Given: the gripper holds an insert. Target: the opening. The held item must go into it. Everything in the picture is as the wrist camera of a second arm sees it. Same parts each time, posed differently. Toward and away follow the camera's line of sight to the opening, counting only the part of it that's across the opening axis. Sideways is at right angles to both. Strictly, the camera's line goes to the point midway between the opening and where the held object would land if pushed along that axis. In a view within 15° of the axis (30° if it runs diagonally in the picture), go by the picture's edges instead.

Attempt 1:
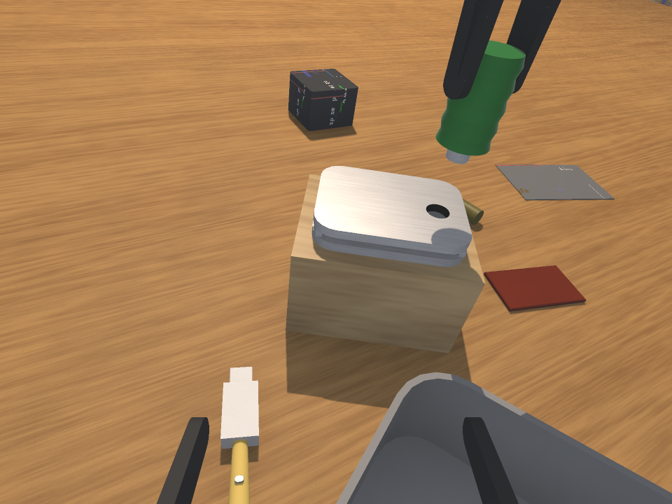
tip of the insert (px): (456, 158)
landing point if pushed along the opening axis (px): (437, 211)

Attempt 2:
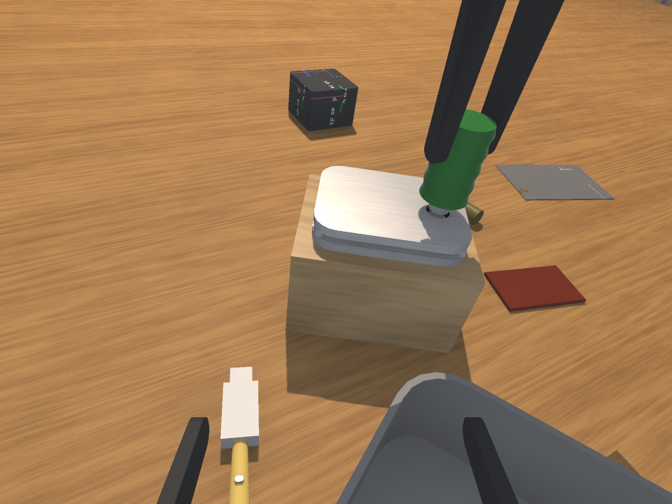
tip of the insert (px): (438, 208)
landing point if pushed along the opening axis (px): (437, 210)

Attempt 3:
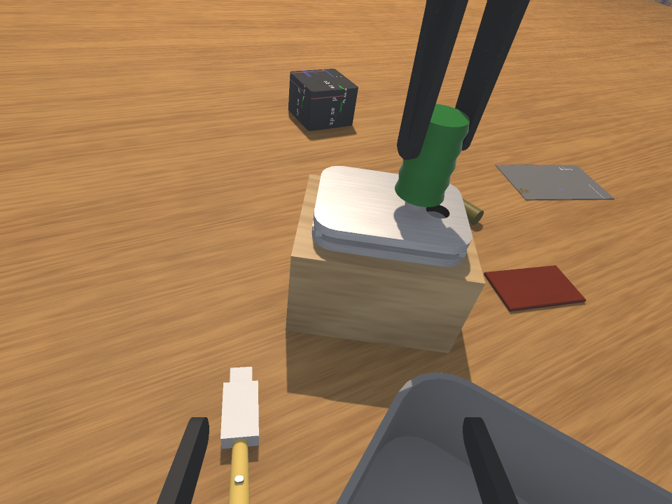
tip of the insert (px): (415, 205)
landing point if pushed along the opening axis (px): (413, 210)

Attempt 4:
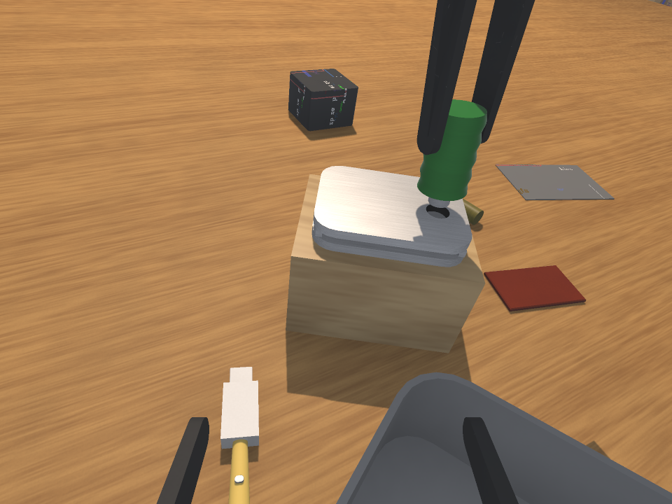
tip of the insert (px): (438, 202)
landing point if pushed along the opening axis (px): (436, 209)

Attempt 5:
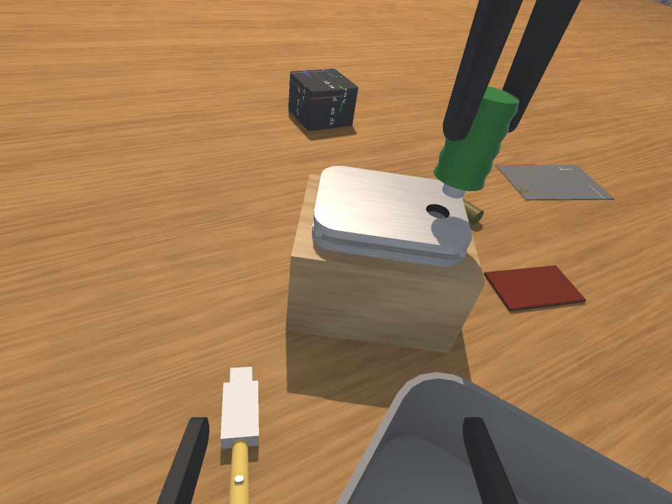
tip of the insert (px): (452, 192)
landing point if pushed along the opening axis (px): (444, 215)

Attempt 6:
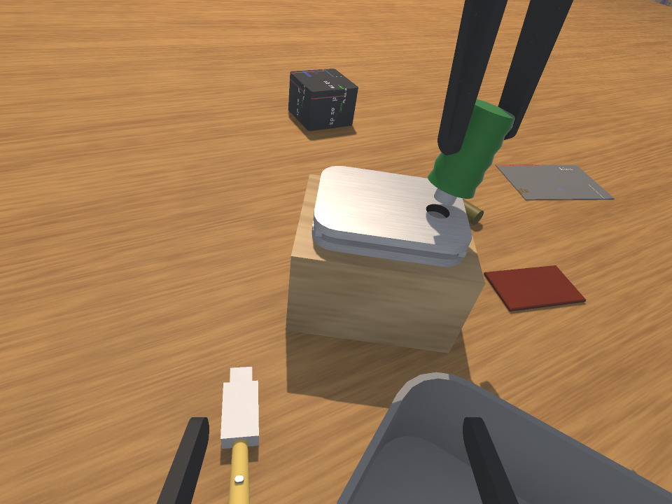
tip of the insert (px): (443, 200)
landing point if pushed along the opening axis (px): (440, 209)

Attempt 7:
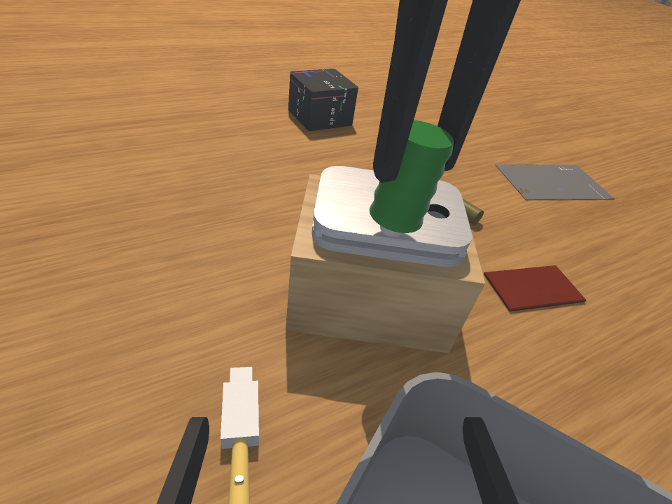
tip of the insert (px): (391, 229)
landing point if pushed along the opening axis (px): (389, 236)

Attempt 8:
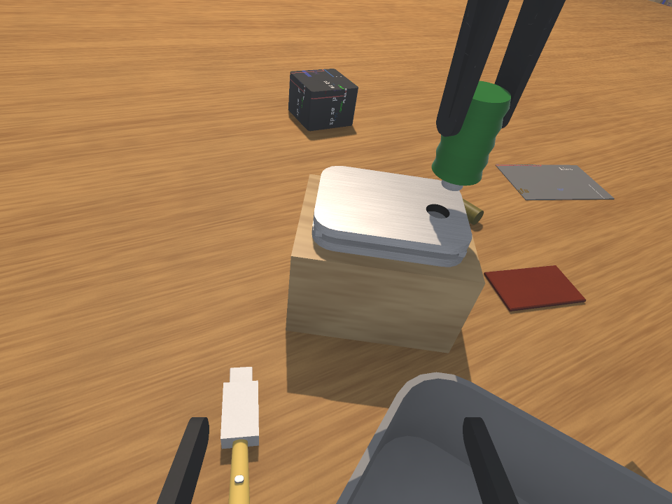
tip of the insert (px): (451, 185)
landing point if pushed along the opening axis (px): (444, 206)
